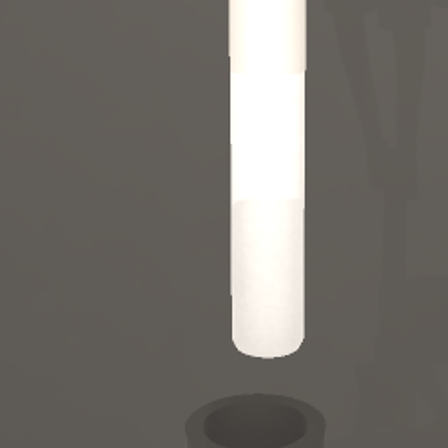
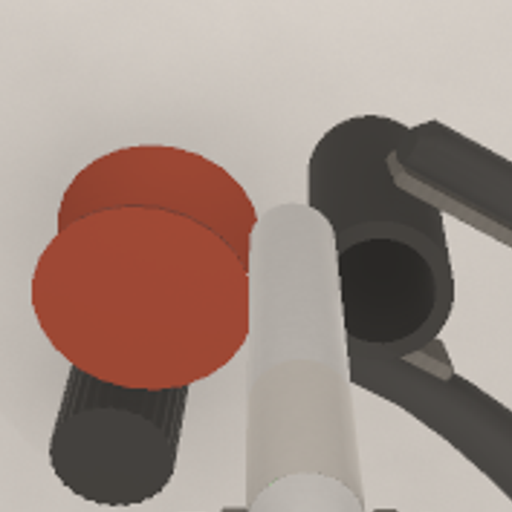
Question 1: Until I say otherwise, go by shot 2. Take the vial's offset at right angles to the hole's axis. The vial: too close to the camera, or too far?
Too close
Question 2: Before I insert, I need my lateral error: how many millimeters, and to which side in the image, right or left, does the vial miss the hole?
9.9 mm, left
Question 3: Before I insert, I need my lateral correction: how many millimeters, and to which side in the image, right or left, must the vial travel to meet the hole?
9.9 mm, right
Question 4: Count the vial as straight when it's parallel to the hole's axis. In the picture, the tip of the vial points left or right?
left
